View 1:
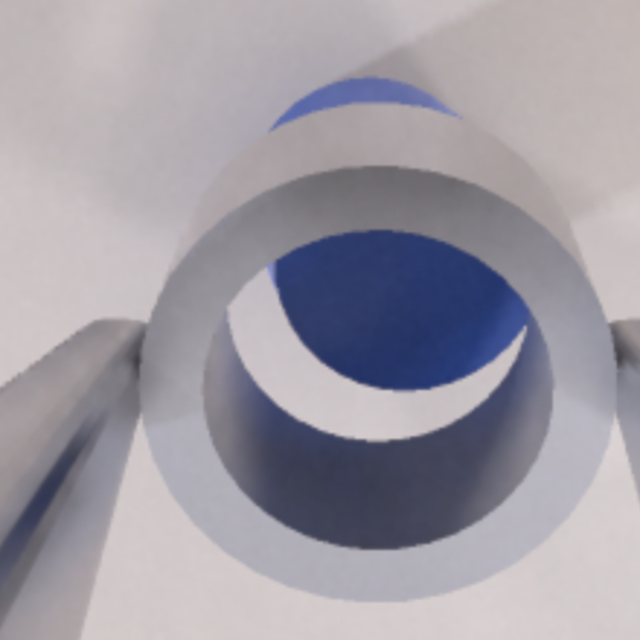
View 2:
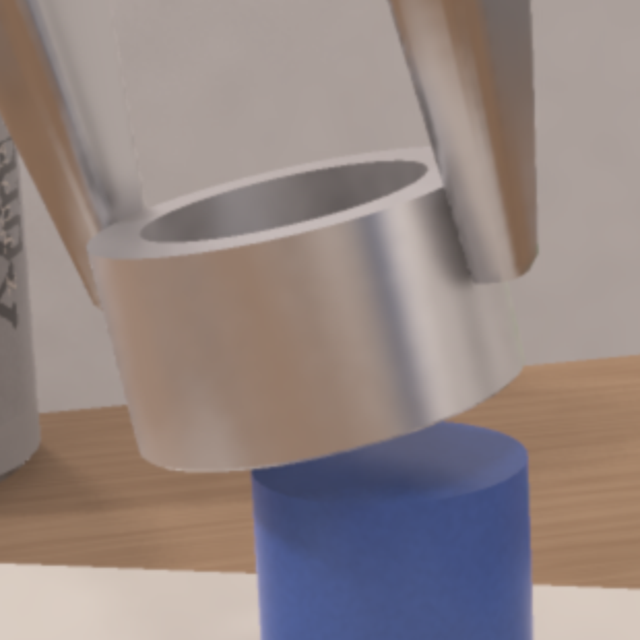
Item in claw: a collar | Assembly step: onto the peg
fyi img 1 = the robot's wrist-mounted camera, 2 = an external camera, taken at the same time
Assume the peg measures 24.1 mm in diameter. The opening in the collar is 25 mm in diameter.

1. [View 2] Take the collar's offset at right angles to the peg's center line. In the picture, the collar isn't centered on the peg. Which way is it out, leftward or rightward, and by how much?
Leftward, 4.6 mm
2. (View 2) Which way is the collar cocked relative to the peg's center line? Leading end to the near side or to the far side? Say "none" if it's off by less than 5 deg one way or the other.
none
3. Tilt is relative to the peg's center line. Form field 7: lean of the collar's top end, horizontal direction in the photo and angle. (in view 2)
Left, 10°
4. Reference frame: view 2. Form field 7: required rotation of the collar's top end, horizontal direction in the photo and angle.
Right, 10°
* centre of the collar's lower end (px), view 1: (378, 304)
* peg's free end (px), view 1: (414, 259)
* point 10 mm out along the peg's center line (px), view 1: (438, 292)
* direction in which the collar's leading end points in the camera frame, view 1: [0.00, -0.37, 0.93]
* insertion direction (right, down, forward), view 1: [-0.17, -0.30, 0.94]
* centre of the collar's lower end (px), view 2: (334, 403)
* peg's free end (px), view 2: (390, 460)
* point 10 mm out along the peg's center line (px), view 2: (385, 350)
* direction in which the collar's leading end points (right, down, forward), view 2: [0.20, 0.95, 0.23]
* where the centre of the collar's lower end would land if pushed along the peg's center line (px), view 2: (337, 462)
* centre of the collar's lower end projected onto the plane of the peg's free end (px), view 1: (367, 286)
